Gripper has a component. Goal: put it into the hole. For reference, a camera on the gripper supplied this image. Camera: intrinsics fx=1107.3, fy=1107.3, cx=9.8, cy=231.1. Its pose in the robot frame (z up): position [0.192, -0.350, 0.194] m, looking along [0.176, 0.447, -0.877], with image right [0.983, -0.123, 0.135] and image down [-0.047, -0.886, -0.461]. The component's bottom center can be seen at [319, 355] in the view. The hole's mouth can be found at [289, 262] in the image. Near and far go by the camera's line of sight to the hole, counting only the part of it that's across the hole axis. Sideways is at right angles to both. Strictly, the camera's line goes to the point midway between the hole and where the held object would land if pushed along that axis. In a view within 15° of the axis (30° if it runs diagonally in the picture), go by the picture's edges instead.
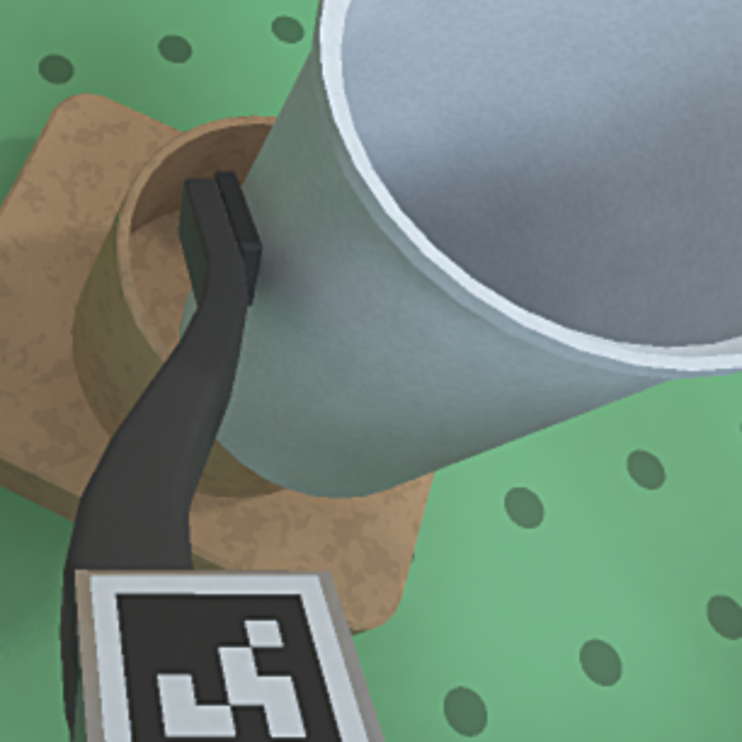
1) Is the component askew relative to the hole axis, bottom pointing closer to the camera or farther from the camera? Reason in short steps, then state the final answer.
If it were straight, the component would be seen about 31° from end-on
It's seen about 28° from end-on
Its tail end leans 31 - 28 = 3° closer to the camera, so its bottom points farther from the camera
Final answer: Farther
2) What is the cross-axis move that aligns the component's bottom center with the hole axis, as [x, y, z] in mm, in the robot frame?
[1.2, 16.3, 0.0]
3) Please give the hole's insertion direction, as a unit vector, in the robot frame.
[0.00, 0.00, -1.00]
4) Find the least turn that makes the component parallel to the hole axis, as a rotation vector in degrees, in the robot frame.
[-2, 2, 0]
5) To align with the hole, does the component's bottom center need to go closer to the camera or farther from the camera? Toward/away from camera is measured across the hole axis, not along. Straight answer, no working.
Farther
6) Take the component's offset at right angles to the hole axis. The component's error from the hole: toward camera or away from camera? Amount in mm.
Toward camera, 11.3 mm.
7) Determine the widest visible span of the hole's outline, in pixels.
336 px
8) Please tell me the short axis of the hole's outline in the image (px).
274 px
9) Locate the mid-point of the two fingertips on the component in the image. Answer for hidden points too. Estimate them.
[423, 201]
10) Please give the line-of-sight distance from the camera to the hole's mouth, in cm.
17.1 cm
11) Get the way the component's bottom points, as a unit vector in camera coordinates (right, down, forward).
[-0.10, 0.42, 0.90]
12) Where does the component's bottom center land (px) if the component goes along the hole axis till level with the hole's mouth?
[308, 365]
